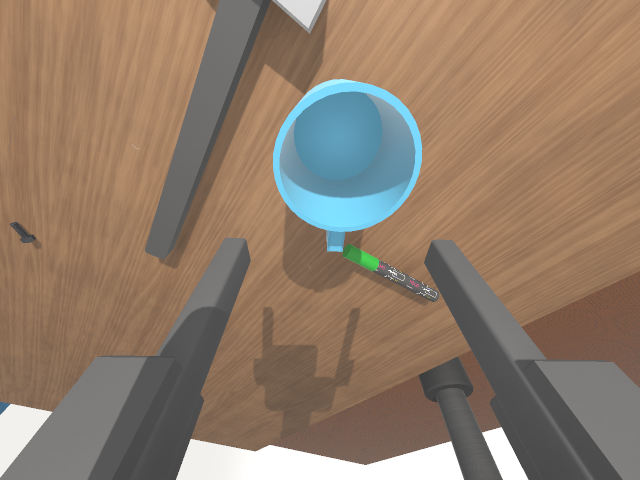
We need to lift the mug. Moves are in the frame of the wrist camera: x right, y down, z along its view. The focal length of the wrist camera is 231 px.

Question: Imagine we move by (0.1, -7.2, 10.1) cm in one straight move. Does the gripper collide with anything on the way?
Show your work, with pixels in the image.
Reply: Path of the gripper's tip: (337, 249) to (330, 172)
Height above the table: 10.9 cm to -1.5 cm
After 10.9 cm, a finger hits the table at (383, 185).
Answer: Yes.

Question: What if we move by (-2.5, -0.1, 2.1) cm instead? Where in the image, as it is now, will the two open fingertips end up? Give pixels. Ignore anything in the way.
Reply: (220, 246) and (371, 247)

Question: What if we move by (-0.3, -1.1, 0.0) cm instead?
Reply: (244, 229) and (421, 230)

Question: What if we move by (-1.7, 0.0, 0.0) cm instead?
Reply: (218, 248) and (395, 250)

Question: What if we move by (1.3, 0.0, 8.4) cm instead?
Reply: (291, 245) and (397, 246)

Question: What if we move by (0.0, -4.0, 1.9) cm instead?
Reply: (258, 184) and (412, 185)

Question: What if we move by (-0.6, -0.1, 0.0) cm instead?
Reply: (237, 247) and (414, 249)

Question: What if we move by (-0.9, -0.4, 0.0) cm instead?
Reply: (233, 240) and (410, 242)

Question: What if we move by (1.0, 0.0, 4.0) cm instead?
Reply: (279, 246) and (414, 247)
